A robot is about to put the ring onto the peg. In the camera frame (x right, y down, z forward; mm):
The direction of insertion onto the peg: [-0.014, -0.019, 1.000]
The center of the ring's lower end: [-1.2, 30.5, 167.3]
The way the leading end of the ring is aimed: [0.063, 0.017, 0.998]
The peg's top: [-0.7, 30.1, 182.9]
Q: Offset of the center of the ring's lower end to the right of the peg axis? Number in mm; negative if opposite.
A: -0.6

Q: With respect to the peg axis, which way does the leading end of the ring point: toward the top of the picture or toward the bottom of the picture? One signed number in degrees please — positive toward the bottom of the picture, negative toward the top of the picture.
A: 2.1

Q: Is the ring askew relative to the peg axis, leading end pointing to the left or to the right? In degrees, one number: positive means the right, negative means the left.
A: 4.4

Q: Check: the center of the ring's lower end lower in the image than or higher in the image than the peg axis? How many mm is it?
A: 0.0 mm
